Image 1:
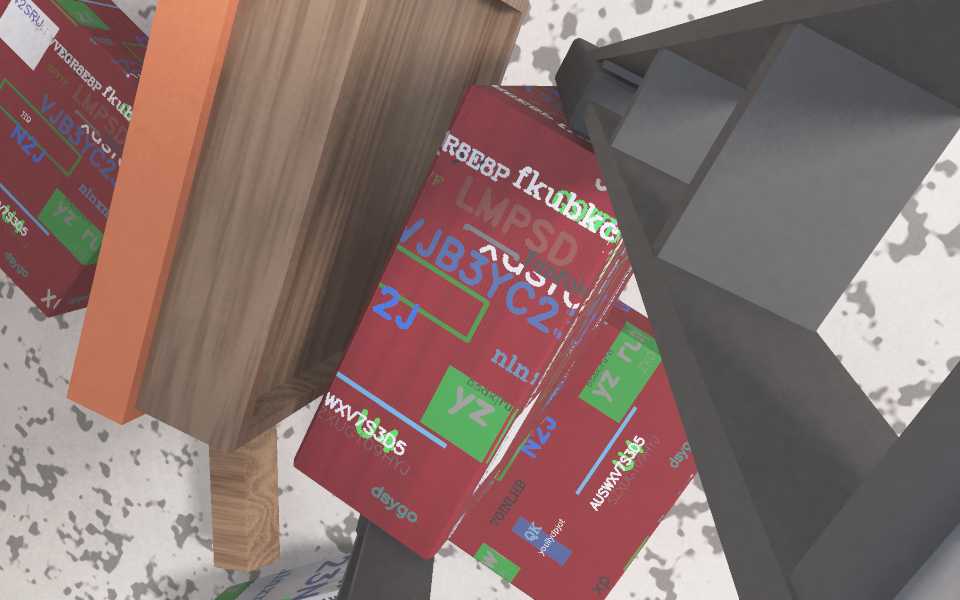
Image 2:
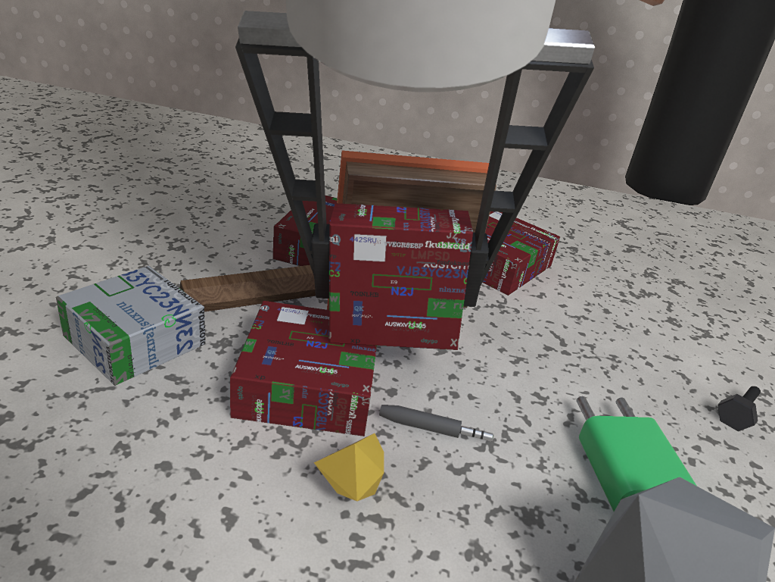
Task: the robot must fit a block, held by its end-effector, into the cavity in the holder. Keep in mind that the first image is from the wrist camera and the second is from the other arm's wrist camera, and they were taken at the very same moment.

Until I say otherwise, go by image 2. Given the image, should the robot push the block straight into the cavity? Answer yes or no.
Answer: No. Tilt the block's tail end 7° right and 6° away from the camera, pivoting on its leading end. Twist it 4° clockwise, as seen from its tail end. Shift the block 9 mm right and 2 mm towards the camera. Then guide it straight in.
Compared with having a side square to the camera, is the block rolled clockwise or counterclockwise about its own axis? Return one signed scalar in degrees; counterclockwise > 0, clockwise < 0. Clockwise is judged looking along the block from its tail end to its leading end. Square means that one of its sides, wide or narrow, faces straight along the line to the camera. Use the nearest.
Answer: -2
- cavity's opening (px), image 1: (406, 188)
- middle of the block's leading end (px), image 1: (455, 252)
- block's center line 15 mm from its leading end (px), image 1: (540, 305)
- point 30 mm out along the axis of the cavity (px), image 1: (601, 267)
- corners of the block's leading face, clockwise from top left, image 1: (467, 87), (584, 88), (448, 348), (293, 458)
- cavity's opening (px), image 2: (412, 246)
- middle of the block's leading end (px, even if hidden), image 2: (397, 265)
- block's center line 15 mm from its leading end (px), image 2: (397, 282)
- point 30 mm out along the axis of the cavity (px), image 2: (423, 282)
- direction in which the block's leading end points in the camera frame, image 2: [0.03, -0.49, 0.87]
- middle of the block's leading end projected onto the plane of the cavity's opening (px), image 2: (395, 255)
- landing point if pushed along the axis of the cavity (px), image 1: (403, 231)
